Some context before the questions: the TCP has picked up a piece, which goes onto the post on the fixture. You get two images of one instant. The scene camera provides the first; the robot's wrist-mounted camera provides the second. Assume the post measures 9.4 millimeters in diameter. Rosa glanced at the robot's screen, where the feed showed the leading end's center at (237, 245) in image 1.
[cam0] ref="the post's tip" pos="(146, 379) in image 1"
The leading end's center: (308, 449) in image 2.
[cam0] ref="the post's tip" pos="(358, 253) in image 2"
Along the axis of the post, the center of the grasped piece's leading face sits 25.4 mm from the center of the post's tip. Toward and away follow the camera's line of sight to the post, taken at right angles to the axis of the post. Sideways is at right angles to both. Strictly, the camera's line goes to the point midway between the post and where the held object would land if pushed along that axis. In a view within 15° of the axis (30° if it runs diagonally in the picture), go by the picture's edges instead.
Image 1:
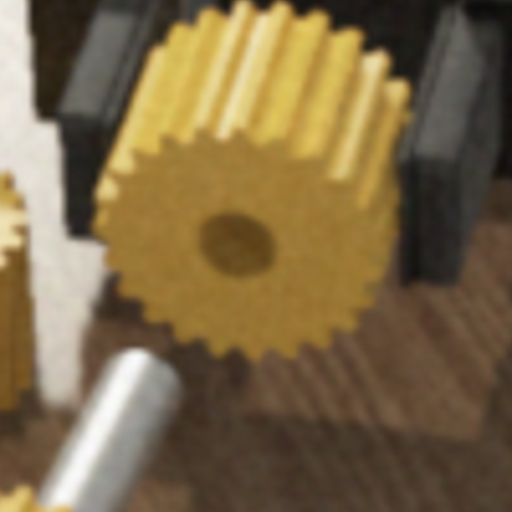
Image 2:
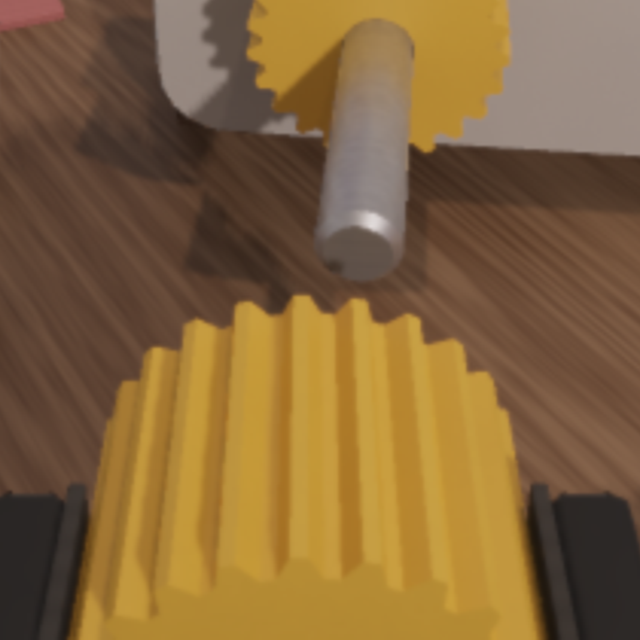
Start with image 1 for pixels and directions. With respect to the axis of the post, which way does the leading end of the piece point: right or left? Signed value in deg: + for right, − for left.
+5
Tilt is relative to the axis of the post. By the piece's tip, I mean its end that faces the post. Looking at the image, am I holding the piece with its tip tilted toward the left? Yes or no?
No
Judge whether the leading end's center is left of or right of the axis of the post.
right
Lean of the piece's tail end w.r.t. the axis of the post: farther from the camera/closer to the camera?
farther
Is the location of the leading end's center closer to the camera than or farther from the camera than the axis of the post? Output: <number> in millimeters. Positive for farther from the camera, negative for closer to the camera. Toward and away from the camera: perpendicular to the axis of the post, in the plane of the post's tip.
-1
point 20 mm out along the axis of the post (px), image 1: (201, 271)
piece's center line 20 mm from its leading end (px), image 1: (273, 140)
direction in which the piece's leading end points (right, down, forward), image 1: [-0.22, 0.74, -0.63]
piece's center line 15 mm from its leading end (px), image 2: (308, 612)
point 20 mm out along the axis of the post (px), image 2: (343, 404)
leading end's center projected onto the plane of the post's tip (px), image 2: (332, 250)
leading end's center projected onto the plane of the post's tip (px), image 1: (167, 382)
